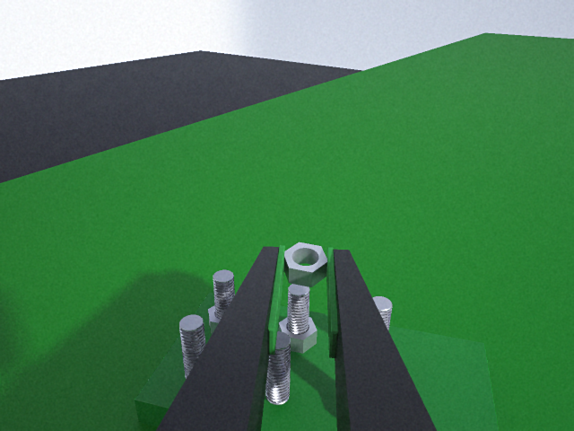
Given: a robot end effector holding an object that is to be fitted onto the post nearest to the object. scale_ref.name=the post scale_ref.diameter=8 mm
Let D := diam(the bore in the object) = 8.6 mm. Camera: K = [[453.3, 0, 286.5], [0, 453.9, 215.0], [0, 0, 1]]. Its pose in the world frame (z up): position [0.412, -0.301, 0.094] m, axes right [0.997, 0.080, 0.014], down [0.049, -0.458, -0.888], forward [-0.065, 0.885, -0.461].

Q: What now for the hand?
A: Swing the object's top 9 degrees away from the viewer, pivoting on its leading end. Move the object 1.8 mm to the left and 8.5 mm away from the viewer. Then push it straight on.

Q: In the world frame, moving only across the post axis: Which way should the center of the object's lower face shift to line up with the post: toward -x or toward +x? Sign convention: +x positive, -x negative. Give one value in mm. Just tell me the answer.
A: -2.0

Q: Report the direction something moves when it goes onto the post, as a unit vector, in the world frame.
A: [0.00, 0.00, -1.00]

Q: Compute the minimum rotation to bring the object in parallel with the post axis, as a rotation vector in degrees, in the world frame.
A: [-9, -1, 0]
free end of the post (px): (298, 288)
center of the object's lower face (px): (304, 272)
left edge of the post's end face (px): (288, 288)
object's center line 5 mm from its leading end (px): (305, 260)
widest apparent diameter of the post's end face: 21 px
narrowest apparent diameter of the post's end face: 13 px
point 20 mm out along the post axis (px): (300, 240)
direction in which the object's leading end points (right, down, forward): [-0.01, 0.80, 0.59]
